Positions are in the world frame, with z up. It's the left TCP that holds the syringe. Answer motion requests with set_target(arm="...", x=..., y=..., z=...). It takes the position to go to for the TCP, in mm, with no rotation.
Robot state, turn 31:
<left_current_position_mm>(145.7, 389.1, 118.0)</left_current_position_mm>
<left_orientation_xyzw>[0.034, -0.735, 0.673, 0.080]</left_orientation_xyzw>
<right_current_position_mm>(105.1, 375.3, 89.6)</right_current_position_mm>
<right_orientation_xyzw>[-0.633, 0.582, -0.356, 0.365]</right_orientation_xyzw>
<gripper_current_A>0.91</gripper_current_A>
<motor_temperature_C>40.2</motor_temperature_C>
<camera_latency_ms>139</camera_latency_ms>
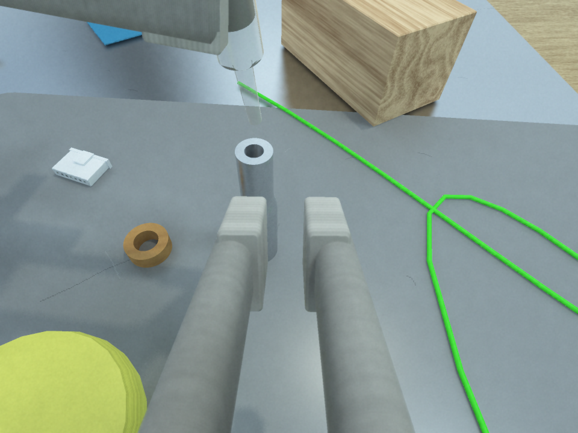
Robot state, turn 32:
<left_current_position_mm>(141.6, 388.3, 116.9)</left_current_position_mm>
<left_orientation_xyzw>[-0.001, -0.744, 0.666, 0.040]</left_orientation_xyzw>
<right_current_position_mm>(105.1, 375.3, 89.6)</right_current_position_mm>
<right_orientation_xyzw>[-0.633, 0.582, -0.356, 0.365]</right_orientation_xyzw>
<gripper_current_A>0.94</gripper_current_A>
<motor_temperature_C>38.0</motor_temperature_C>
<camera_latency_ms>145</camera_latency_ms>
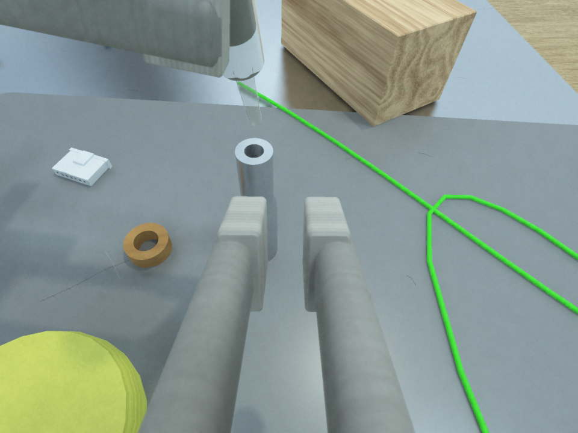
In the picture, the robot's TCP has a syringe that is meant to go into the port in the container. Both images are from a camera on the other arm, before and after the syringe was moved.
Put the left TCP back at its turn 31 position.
set_target(arm="left", x=145.7, y=389.1, z=118.0)
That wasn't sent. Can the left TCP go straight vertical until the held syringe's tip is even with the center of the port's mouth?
set_target(arm="left", x=141.6, y=388.3, z=103.7)
